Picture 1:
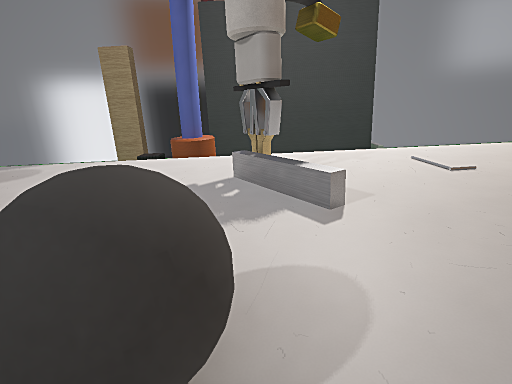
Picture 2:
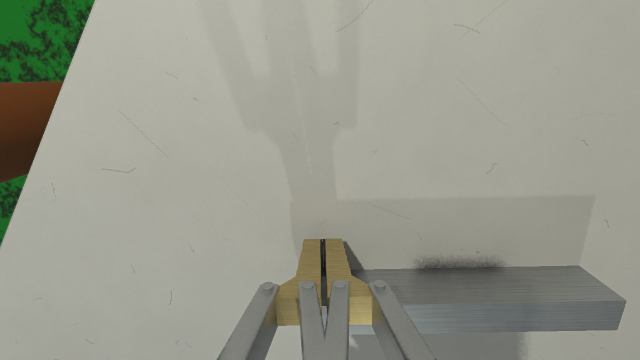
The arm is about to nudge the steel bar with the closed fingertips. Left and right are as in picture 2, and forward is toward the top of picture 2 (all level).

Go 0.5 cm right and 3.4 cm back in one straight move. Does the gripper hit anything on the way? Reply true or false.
true
